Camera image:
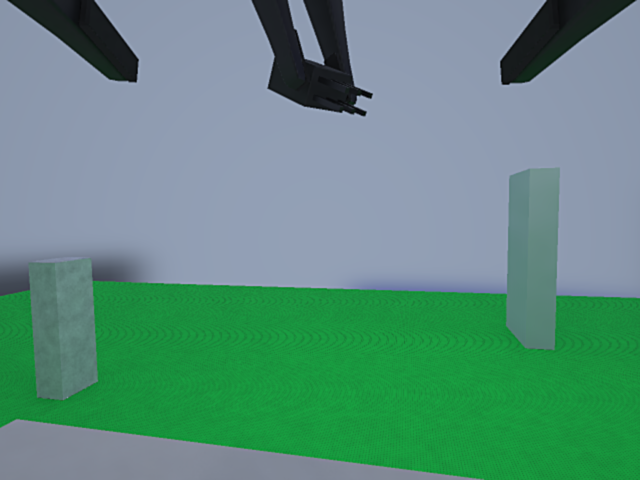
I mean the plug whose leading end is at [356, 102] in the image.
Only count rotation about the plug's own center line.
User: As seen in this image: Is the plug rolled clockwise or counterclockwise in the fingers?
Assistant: Counterclockwise

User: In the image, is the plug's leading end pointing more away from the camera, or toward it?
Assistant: Toward
